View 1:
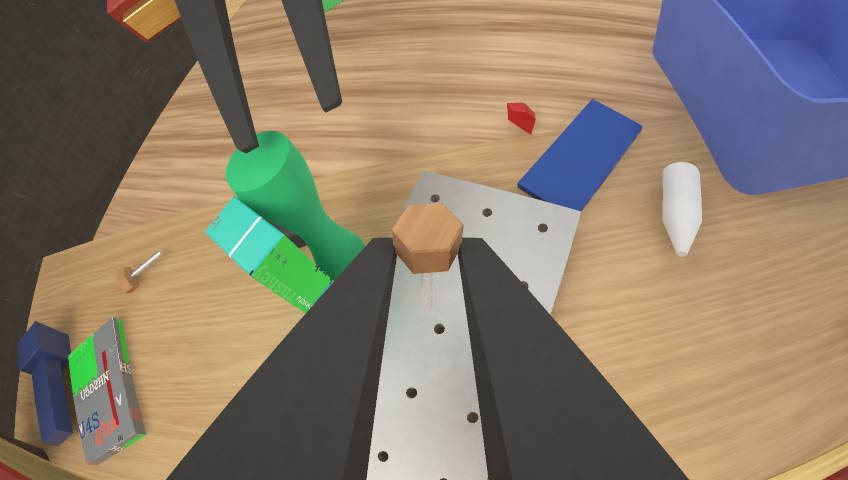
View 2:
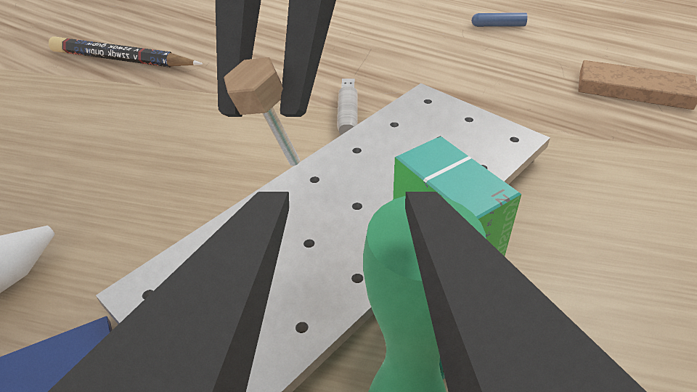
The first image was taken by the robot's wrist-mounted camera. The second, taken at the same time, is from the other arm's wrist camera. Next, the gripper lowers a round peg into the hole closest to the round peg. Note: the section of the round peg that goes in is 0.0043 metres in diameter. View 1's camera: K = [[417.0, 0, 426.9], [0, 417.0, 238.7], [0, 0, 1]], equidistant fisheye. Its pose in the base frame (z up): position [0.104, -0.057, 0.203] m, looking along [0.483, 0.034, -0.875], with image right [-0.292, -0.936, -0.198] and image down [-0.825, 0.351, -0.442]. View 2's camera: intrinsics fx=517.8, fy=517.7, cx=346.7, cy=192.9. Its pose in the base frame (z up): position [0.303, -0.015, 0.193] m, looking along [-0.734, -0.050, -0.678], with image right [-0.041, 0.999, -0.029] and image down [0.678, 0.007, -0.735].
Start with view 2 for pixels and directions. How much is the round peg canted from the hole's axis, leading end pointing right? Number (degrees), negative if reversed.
15
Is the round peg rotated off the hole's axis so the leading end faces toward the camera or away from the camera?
Away
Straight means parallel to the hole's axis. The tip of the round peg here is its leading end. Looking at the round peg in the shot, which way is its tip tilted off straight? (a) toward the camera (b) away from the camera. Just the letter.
b
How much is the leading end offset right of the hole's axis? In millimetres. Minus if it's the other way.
-1.8
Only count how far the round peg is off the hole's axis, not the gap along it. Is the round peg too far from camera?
Yes
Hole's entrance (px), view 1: (439, 328)
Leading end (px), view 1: (427, 305)
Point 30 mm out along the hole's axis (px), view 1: (425, 308)
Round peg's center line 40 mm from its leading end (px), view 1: (427, 229)
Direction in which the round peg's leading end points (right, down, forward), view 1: [0.00, 0.62, 0.79]
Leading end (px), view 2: (294, 161)
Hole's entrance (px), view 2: (309, 243)
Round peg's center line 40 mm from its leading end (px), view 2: (250, 77)
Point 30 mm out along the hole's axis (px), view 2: (303, 191)
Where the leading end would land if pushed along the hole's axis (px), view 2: (304, 237)
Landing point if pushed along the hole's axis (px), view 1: (447, 333)
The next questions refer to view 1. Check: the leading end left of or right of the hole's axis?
Right
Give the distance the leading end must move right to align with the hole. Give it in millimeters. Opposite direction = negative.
-3.3
